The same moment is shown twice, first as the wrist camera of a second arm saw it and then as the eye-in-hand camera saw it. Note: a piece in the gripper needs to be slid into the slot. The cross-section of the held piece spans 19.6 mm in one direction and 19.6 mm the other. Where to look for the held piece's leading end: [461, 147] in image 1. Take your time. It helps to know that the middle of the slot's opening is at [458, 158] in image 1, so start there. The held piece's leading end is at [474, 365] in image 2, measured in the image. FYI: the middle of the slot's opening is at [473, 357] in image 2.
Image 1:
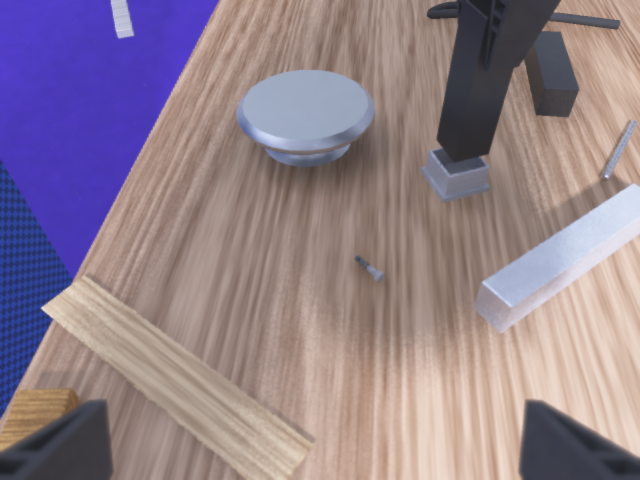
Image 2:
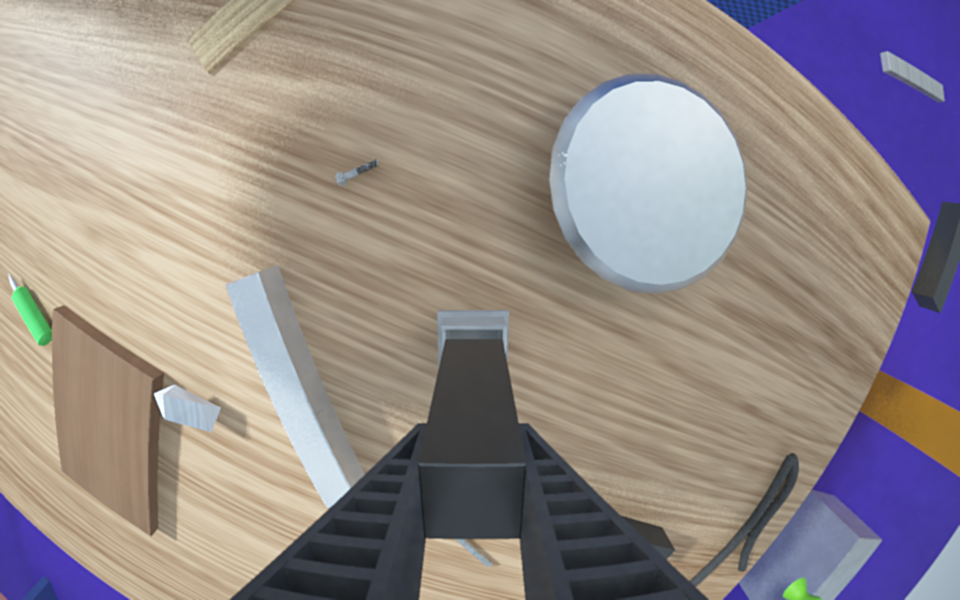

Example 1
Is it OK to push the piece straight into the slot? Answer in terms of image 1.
Yes. It's lined up and straight, so push it straight in.
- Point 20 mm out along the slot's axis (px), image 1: [465, 126]
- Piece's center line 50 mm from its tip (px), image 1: [483, 58]
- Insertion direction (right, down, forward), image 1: [0.02, 0.68, 0.74]
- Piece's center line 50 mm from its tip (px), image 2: [473, 441]
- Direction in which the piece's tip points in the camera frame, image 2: [0.00, -0.21, 0.98]
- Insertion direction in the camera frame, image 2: [-0.03, -0.21, 0.98]
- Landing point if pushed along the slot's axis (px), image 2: [473, 358]
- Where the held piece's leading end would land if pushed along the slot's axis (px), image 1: [459, 158]
